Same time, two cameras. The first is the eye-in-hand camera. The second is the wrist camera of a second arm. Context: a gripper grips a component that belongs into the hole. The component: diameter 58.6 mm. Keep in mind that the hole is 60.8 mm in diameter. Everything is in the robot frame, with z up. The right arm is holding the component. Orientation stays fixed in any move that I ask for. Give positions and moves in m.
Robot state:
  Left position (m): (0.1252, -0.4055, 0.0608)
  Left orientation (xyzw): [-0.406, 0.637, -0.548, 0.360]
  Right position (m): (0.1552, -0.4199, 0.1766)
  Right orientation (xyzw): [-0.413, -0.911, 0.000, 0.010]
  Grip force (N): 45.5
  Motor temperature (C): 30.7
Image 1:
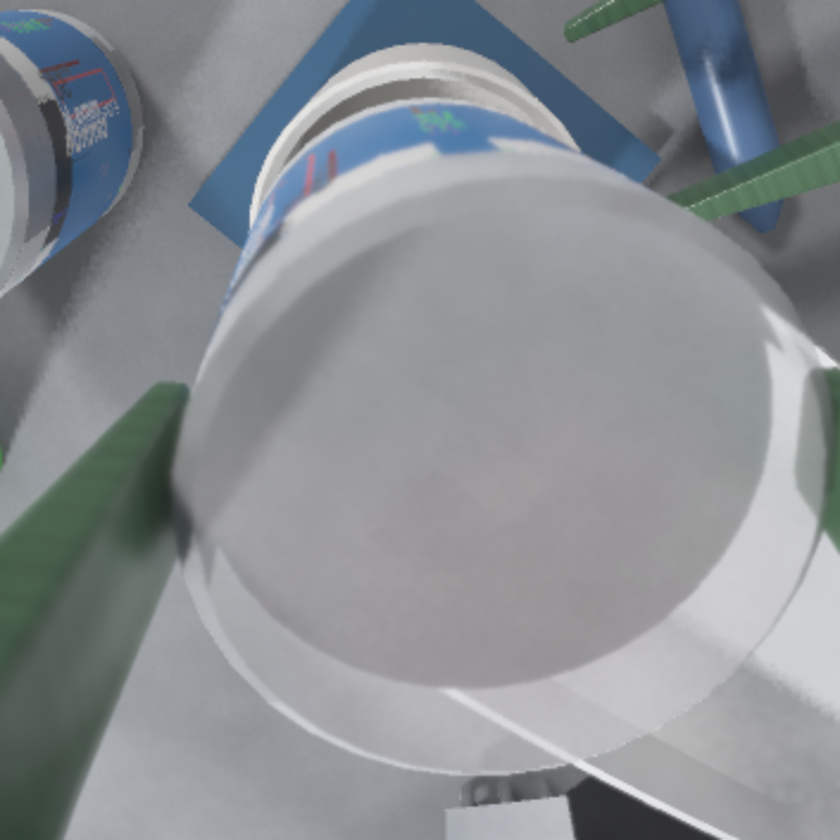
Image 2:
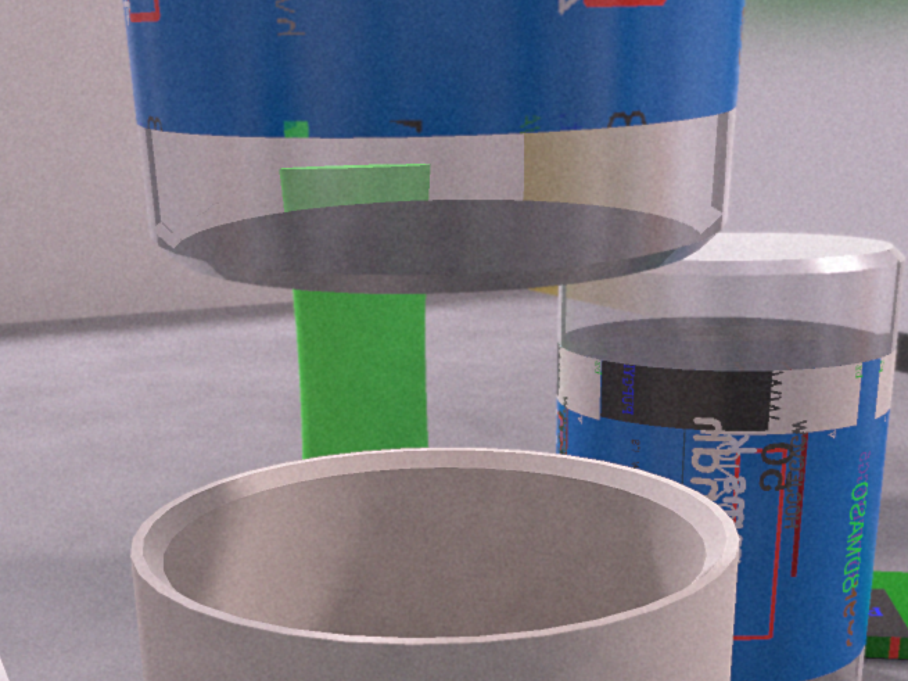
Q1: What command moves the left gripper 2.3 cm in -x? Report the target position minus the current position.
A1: (-0.0230, 0.0000, 0.0000)
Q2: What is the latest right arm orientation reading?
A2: [-0.413, -0.911, 0.000, 0.010]
